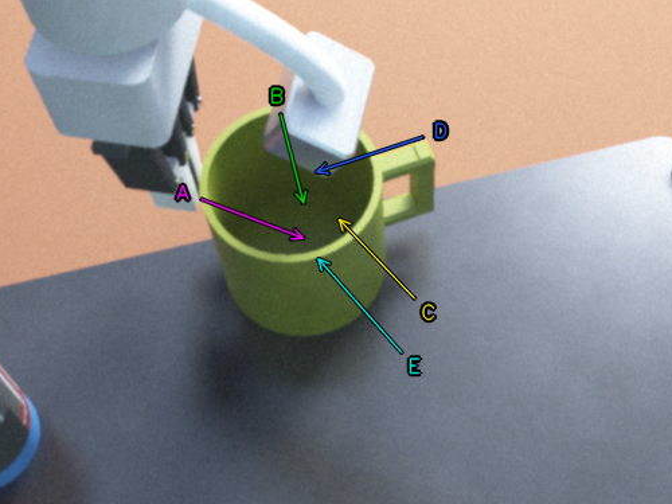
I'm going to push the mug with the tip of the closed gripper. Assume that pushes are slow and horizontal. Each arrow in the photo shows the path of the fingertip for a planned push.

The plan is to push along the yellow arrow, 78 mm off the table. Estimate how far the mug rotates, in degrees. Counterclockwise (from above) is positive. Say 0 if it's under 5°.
0
